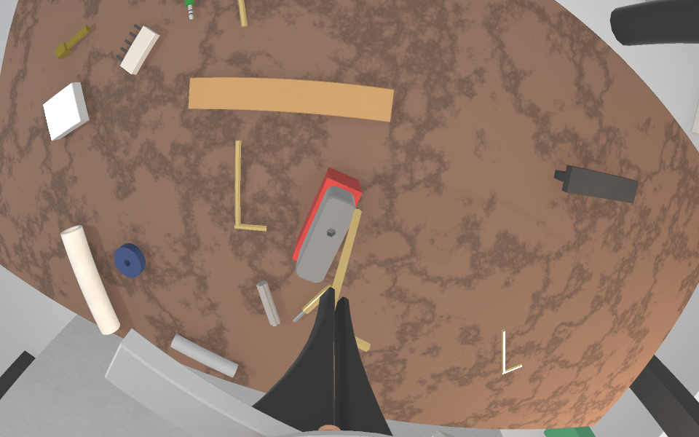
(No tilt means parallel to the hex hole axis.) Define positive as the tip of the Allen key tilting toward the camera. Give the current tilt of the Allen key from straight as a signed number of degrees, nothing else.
27
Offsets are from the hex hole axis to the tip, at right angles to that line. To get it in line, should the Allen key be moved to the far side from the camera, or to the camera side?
To the far side from the camera, 16 mm.
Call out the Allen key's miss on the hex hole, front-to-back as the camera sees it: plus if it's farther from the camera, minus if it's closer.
-16 mm
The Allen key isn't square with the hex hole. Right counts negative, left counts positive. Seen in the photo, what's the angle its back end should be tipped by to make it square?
-16°
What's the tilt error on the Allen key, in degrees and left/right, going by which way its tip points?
16° right
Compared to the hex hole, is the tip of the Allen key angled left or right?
Right.
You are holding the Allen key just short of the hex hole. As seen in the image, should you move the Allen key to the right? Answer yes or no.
No
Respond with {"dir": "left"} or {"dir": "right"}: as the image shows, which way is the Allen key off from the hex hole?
{"dir": "right"}
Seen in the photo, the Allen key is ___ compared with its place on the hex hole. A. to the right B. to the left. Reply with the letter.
A
